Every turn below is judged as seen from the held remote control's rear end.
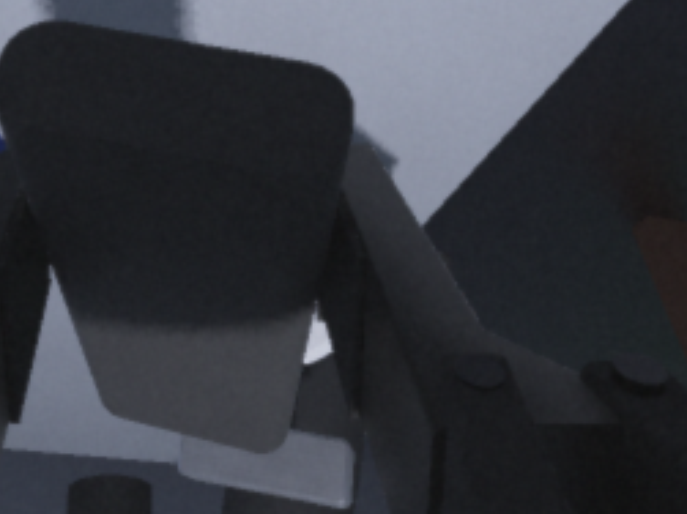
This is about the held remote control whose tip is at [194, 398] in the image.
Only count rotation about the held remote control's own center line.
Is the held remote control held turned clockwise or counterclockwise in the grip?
Clockwise
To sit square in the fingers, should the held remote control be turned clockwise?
No
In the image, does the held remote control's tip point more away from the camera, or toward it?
Away
